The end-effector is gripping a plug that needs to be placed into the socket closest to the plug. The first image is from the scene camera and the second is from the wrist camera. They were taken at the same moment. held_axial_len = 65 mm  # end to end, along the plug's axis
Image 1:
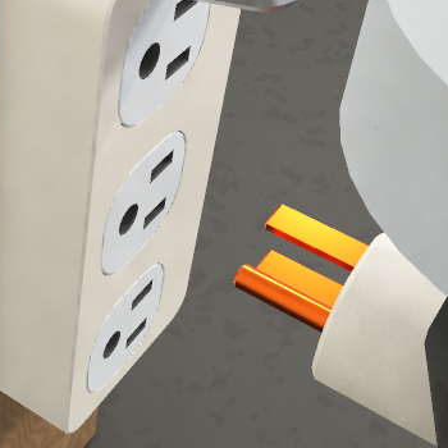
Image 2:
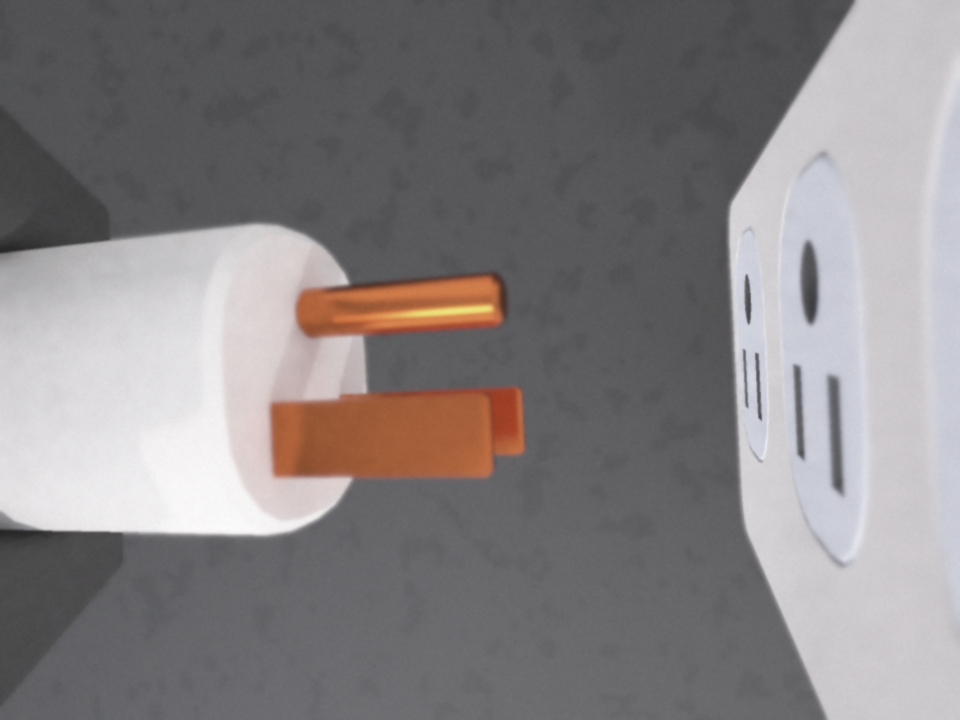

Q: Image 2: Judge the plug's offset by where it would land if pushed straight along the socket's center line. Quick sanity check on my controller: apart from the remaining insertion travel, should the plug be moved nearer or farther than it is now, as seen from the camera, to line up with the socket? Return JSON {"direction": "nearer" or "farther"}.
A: {"direction": "farther"}
